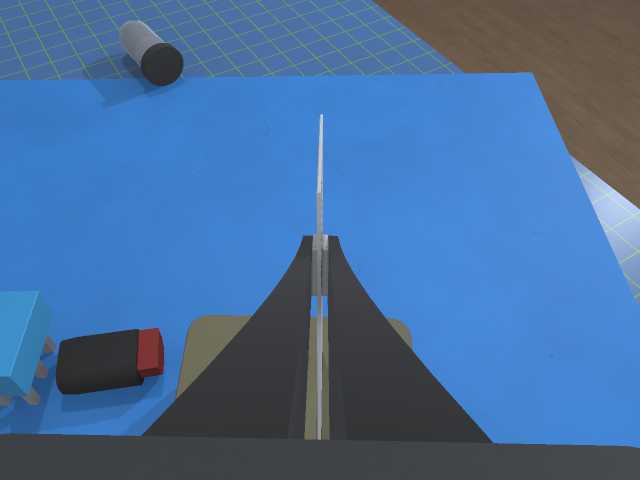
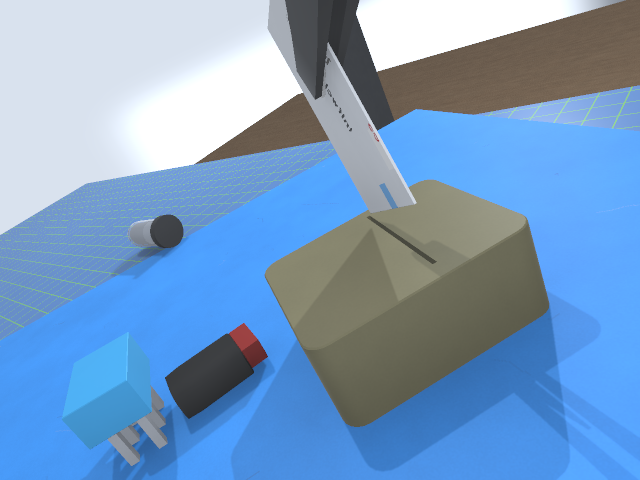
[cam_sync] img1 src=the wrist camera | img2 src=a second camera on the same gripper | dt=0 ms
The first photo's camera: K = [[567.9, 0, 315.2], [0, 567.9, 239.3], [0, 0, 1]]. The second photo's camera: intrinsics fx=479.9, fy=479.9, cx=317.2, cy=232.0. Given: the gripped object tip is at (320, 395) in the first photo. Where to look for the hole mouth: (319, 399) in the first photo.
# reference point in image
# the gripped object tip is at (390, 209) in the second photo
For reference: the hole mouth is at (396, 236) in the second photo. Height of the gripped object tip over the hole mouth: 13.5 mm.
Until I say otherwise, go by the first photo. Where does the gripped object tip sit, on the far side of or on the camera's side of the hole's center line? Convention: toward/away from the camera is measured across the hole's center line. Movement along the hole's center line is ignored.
Camera's side
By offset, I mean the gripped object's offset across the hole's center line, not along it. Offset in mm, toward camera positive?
4.2 mm
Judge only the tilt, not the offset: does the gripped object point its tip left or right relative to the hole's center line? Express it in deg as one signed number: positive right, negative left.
1
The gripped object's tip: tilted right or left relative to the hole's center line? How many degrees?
1° right
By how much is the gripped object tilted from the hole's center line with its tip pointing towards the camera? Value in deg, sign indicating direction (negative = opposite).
21
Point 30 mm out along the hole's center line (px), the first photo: (320, 360)
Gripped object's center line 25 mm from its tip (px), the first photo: (320, 335)
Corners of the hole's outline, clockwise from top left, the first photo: (318, 332), (322, 332), (320, 478), (315, 478)
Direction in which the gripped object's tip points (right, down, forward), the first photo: [0.00, 0.87, 0.50]
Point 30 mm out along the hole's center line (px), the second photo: (368, 167)
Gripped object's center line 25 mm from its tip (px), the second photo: (356, 148)
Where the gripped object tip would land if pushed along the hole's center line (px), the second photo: (402, 239)
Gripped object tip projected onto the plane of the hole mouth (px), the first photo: (319, 411)
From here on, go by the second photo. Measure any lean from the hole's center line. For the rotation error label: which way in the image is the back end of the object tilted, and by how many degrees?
Left, 7°
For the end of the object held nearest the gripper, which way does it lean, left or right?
left
